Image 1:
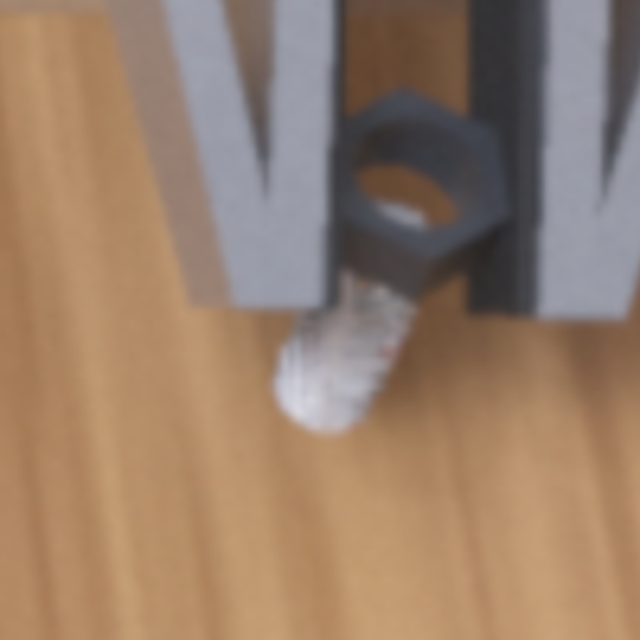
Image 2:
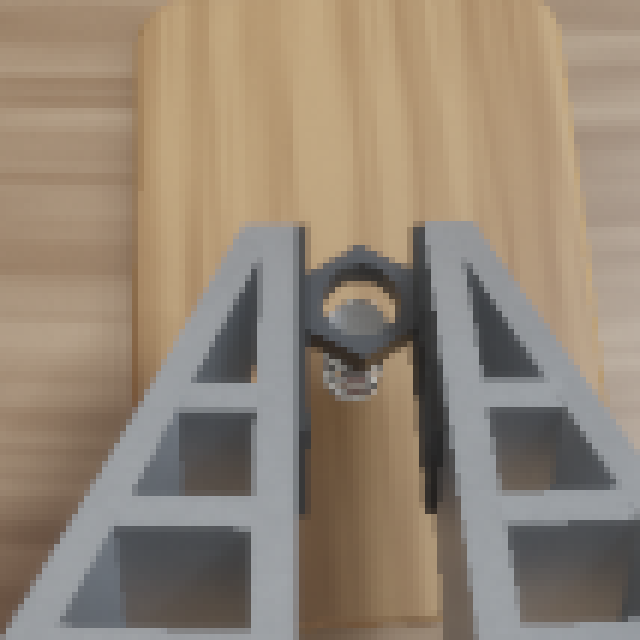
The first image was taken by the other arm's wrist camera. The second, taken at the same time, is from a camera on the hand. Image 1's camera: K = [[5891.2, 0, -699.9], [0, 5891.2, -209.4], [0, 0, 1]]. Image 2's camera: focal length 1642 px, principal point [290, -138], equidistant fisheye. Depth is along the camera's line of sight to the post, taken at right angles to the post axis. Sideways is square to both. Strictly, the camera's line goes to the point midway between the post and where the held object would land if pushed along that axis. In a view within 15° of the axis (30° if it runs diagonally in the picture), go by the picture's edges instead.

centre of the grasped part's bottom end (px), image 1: [396, 219]
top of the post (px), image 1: [386, 244]
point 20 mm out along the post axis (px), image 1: [471, 50]
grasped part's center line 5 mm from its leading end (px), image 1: [417, 172]
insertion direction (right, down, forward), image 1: [-0.07, 0.58, 0.81]
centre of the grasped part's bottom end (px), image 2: [359, 317]
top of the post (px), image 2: [357, 326]
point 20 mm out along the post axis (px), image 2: [367, 251]
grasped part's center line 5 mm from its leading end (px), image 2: [361, 300]
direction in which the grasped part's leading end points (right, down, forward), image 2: [0.00, 0.57, 0.82]
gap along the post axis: 2.6 mm
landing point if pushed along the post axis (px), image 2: [358, 326]
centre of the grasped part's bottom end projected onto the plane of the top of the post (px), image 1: [386, 244]
